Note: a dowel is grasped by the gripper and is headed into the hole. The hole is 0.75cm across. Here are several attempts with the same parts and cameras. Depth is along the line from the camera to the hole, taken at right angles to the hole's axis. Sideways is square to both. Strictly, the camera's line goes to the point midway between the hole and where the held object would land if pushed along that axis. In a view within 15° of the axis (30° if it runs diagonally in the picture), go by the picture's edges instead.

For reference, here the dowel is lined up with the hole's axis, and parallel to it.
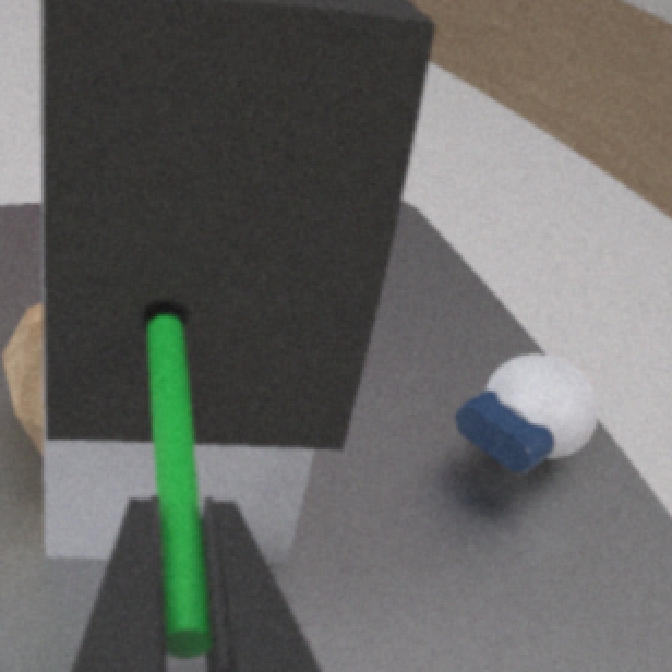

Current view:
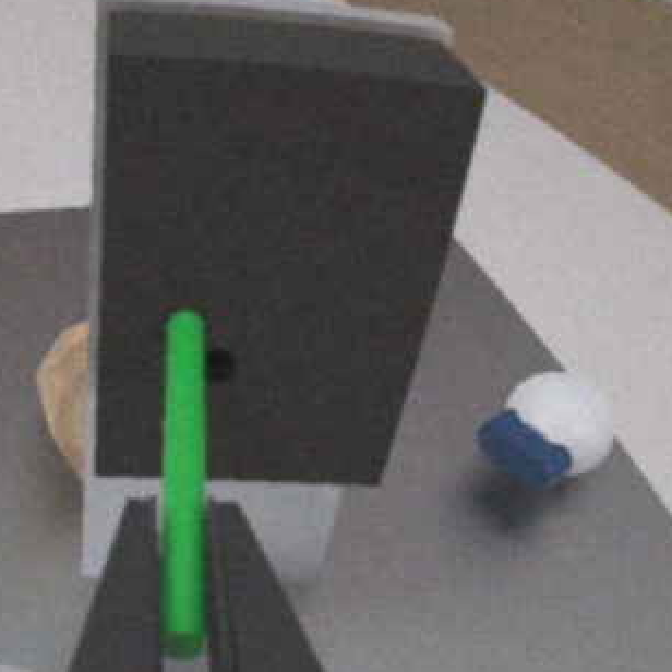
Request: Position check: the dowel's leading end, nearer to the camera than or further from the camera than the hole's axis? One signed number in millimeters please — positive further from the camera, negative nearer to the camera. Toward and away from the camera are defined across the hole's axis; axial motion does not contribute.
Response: -10.0
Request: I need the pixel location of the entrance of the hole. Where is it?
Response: [214, 369]
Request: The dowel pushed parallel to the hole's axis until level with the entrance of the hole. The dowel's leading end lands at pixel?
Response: [185, 322]

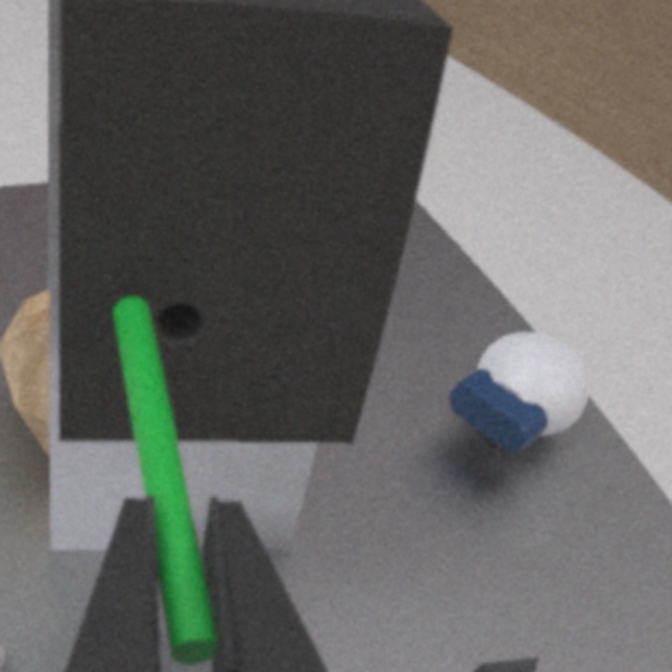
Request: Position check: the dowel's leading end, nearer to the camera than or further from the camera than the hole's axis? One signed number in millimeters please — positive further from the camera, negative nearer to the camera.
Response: -5.1
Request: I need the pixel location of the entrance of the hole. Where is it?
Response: [179, 324]
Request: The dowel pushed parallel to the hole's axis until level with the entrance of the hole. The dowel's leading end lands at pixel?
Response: [130, 304]

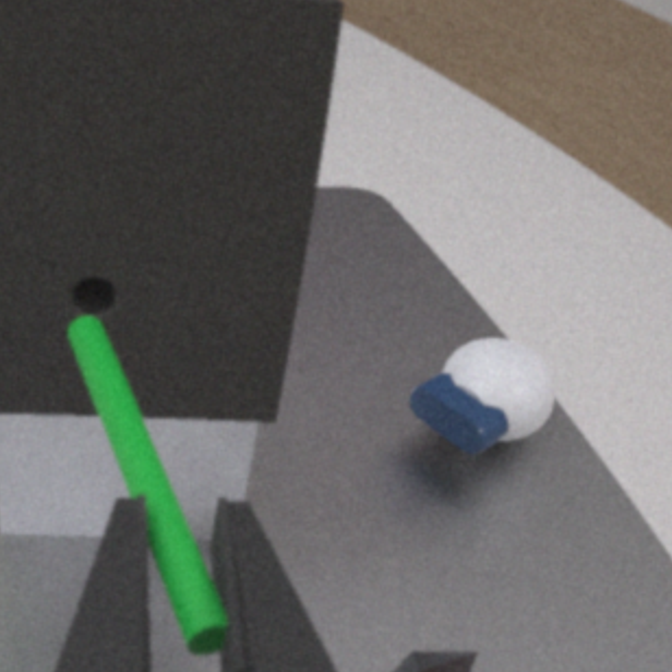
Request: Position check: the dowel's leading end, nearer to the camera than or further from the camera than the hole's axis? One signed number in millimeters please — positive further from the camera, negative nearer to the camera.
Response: -0.8
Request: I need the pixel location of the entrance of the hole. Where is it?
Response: [93, 298]
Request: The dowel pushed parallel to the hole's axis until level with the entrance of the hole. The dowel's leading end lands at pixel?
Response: [87, 293]

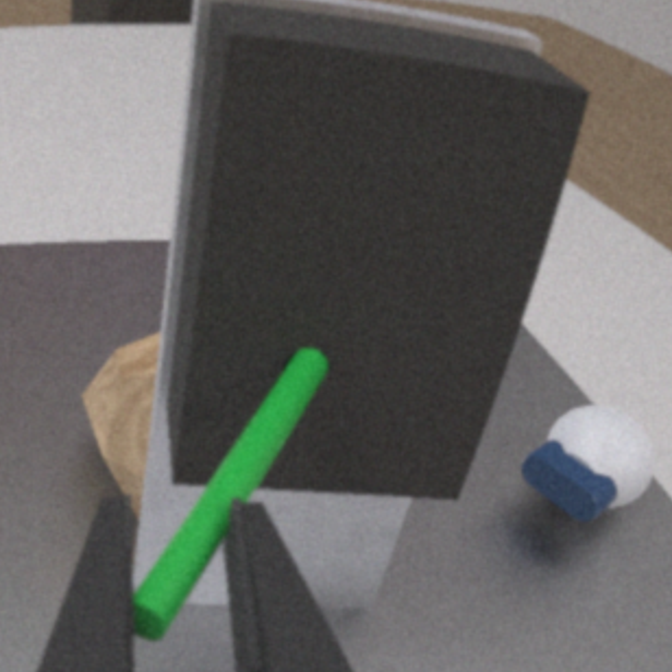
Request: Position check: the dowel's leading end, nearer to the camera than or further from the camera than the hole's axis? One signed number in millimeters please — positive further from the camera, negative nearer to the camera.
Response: -2.1
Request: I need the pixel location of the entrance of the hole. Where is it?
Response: [306, 370]
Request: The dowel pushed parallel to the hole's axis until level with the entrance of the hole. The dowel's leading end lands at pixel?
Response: [308, 359]
